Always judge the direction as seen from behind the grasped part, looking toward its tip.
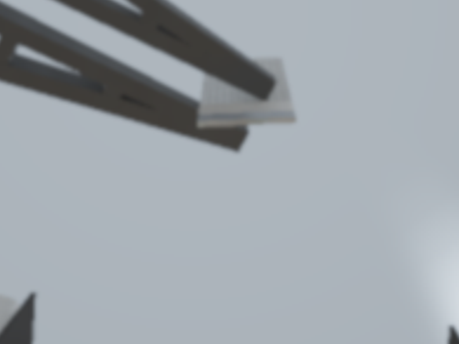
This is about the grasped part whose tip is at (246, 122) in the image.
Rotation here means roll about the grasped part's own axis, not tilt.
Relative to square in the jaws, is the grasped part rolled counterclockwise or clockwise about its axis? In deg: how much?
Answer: clockwise, 30°
